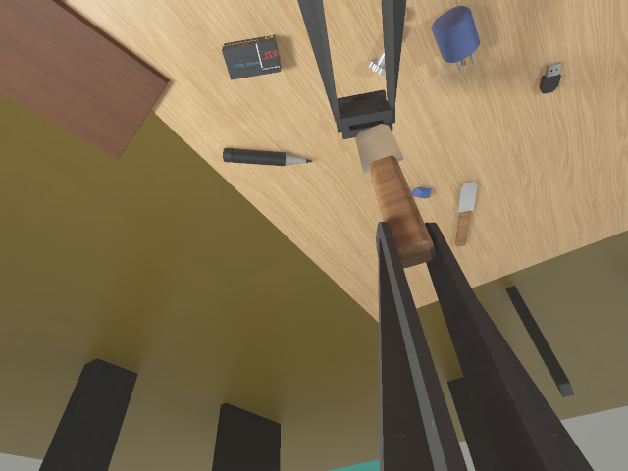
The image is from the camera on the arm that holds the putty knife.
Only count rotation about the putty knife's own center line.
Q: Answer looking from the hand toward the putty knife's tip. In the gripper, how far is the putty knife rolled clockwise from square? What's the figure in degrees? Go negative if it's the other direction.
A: -23.6
